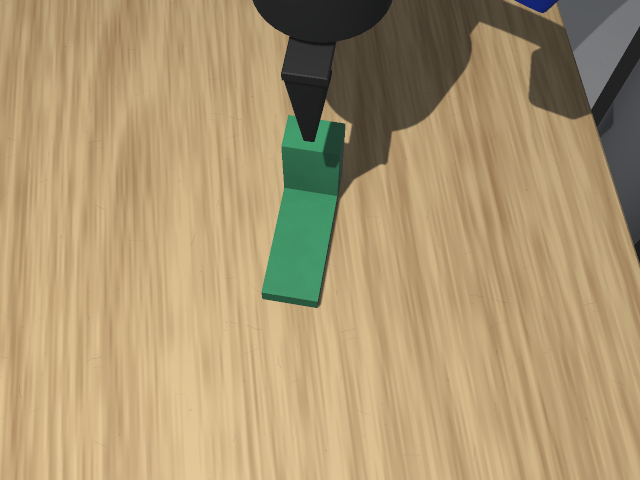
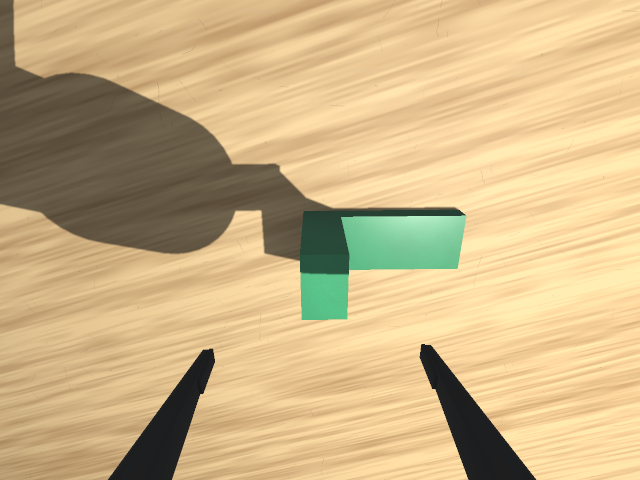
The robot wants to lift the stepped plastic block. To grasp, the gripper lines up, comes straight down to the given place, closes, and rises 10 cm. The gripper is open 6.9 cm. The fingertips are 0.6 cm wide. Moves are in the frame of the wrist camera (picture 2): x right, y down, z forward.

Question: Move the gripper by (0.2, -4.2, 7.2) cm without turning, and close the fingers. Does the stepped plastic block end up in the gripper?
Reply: Yes.
